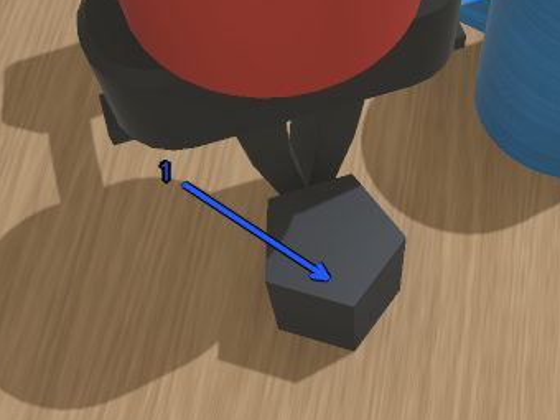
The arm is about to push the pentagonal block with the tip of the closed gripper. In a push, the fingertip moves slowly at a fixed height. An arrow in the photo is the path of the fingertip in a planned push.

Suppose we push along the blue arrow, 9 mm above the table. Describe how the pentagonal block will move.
It slides along with almost no turn.

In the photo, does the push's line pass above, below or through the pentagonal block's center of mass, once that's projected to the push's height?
Through it

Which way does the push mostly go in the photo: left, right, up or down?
right

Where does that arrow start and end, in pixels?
From (185, 184) to (326, 277)
